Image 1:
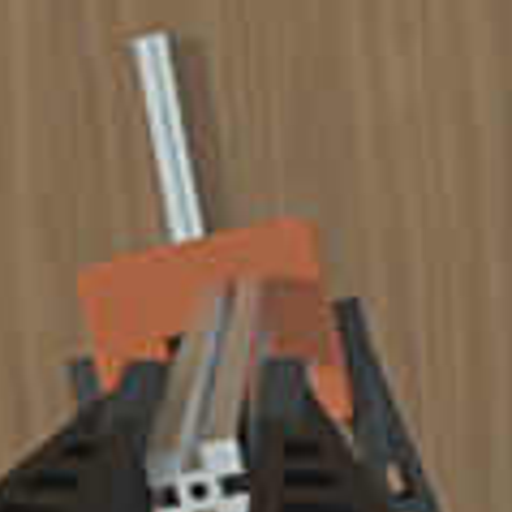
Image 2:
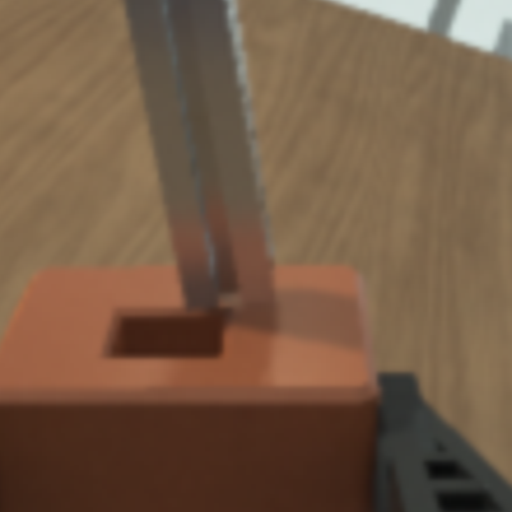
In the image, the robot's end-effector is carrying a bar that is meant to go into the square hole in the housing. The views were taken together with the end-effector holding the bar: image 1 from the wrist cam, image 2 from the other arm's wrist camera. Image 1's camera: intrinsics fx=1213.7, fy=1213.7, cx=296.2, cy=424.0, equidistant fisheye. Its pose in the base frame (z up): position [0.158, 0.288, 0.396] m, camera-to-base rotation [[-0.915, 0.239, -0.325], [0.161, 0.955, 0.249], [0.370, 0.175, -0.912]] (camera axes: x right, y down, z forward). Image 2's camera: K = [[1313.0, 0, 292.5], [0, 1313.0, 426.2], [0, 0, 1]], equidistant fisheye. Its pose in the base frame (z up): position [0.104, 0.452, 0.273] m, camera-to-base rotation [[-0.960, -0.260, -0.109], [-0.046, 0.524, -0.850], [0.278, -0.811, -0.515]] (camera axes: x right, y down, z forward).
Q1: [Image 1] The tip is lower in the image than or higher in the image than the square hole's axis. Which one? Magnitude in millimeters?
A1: 9.7 mm higher
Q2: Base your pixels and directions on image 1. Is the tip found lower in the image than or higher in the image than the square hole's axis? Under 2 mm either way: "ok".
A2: higher
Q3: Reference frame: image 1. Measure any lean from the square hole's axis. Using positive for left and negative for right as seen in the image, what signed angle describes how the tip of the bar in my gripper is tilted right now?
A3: -5°
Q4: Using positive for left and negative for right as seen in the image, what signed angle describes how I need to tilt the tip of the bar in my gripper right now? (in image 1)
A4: 5°
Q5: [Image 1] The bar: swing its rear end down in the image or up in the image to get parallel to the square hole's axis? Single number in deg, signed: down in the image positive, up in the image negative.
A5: -10
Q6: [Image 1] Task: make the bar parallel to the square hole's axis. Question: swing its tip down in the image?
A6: yes
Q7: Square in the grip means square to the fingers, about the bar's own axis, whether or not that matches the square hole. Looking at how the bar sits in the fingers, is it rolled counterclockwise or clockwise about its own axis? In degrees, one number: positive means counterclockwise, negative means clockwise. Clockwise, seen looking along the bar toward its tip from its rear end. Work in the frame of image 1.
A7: +11
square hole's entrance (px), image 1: [210, 366]
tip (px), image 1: [237, 309]
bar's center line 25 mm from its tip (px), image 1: [228, 353]
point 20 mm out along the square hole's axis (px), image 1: [212, 383]
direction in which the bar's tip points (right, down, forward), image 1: [0.01, -0.34, 0.94]
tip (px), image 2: [231, 282]
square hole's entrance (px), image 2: [168, 331]
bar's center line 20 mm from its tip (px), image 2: [202, 122]
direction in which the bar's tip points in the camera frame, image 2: [0.13, 0.79, 0.59]
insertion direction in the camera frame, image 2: [0.00, 0.88, 0.47]
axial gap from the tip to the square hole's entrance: 2.2 mm
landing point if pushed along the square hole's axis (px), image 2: [232, 301]
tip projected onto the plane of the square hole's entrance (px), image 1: [237, 308]
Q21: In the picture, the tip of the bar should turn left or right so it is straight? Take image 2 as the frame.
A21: left
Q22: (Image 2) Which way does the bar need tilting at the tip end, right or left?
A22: Left
